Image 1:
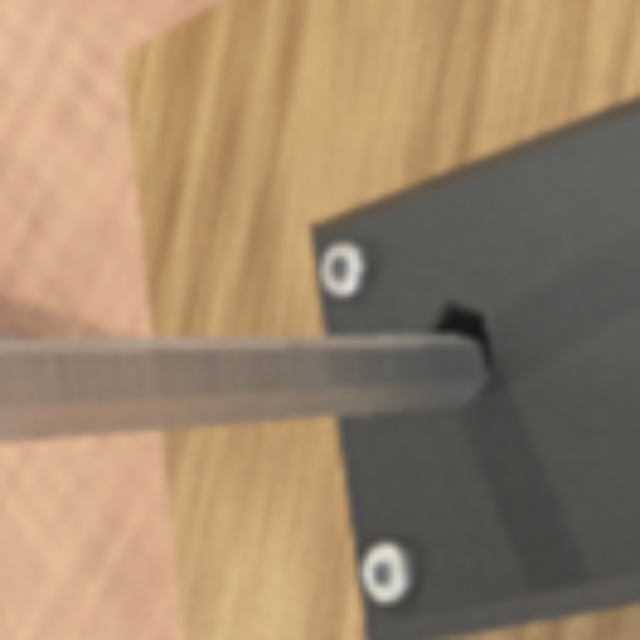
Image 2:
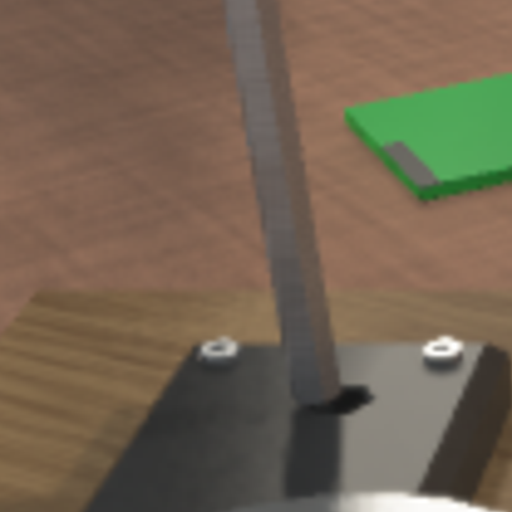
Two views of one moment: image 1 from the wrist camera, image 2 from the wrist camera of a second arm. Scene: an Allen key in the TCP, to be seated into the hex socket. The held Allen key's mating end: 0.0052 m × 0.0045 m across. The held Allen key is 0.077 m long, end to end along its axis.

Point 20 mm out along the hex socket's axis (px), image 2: (316, 212)

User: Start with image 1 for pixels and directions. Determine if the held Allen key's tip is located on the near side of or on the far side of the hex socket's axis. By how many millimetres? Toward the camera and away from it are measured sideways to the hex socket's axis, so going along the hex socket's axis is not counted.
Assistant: 1.4 mm to the near side

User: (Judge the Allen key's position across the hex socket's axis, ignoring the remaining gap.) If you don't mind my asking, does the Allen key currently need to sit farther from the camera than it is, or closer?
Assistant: farther

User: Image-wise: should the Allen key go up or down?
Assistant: Up
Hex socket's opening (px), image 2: (340, 399)

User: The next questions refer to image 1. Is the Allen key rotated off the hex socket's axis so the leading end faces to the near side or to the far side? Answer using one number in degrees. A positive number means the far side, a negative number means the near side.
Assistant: 1
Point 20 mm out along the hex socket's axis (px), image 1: (244, 338)

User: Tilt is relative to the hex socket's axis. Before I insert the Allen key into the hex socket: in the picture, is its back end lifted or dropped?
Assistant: Dropped

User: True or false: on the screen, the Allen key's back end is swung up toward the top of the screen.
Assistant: False
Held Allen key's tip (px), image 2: (317, 396)
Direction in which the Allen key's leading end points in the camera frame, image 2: [0.11, 0.92, 0.37]
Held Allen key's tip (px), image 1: (462, 370)
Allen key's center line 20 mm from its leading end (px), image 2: (285, 209)
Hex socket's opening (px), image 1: (455, 346)
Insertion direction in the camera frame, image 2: [0.07, 0.92, 0.37]
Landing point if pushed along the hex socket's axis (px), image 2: (318, 403)
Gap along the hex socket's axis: 0.8 mm
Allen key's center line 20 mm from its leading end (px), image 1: (251, 379)
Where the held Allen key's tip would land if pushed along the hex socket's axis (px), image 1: (469, 370)
